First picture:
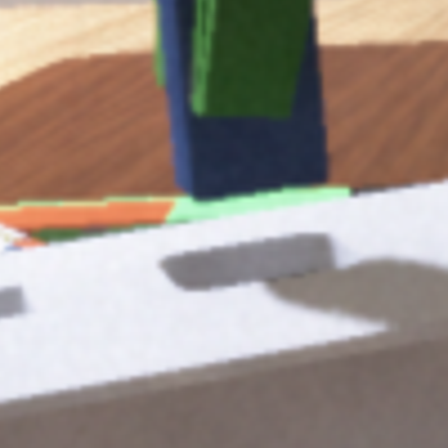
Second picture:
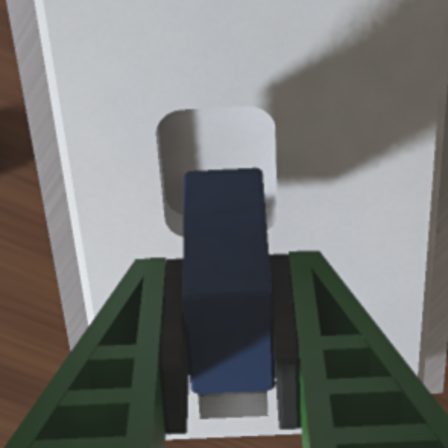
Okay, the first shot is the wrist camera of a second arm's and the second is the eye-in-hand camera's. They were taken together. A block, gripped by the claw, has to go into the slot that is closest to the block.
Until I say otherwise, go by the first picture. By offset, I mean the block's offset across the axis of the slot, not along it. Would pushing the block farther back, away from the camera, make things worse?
No
